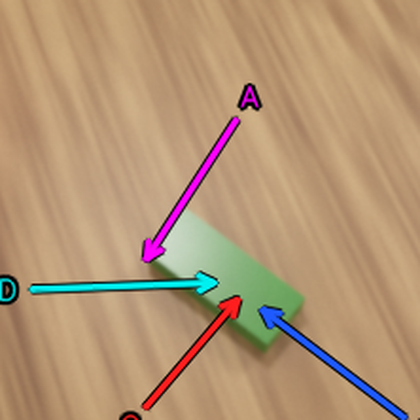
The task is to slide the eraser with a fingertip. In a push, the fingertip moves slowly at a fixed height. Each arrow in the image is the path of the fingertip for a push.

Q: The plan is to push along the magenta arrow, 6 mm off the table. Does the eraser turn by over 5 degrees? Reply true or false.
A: true

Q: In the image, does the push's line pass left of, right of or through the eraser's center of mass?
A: Left of it

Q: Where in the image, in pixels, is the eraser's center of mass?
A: (224, 279)

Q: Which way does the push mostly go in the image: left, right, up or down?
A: down

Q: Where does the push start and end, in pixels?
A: From (235, 120) to (146, 258)
